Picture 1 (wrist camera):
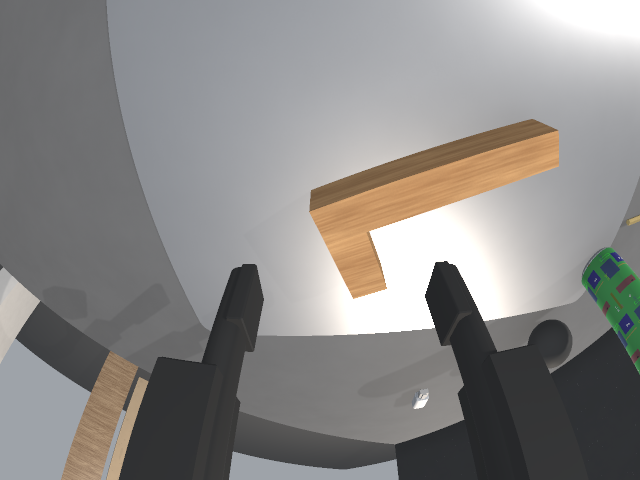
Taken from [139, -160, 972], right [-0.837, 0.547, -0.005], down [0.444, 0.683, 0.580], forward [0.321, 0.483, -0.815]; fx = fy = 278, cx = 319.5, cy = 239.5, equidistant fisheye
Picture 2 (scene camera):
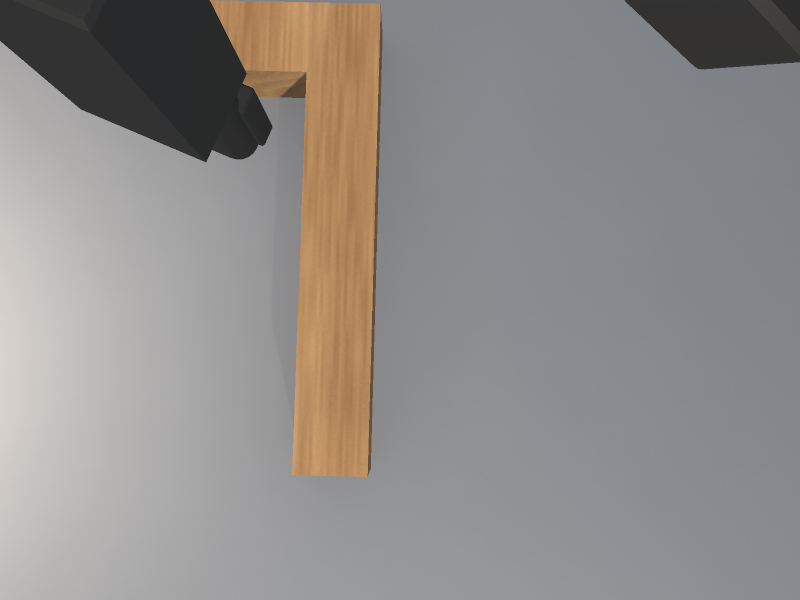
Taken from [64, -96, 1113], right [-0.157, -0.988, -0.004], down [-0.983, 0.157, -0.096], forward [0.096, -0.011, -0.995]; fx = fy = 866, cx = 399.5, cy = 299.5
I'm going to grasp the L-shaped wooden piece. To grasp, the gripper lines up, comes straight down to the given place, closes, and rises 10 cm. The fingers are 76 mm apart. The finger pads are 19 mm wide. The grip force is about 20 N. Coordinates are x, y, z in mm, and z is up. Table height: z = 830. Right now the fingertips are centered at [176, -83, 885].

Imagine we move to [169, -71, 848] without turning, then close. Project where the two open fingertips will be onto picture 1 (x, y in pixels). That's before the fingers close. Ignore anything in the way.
[295, 244] and [427, 243]

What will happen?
It's held firmly, and lifts cleanly.

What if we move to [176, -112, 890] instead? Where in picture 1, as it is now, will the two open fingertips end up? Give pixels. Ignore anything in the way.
[210, 245] and [409, 244]

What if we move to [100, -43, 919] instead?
[478, 326] and [592, 303]

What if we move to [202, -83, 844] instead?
[239, 251] and [367, 250]

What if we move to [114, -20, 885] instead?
[437, 308] and [542, 295]

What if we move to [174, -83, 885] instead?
[263, 281] and [432, 278]

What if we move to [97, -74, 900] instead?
[451, 235] and [583, 235]

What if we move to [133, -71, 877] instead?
[356, 249] and [503, 246]

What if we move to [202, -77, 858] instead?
[243, 273] and [377, 272]
